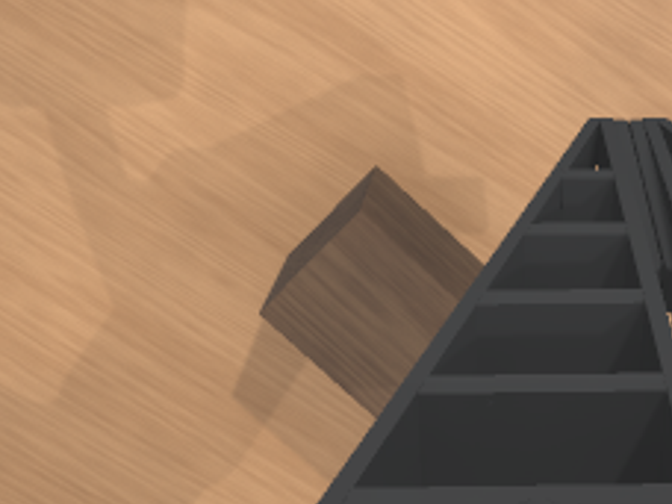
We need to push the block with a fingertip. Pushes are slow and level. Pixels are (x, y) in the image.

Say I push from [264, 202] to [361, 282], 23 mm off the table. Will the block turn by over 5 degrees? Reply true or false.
false
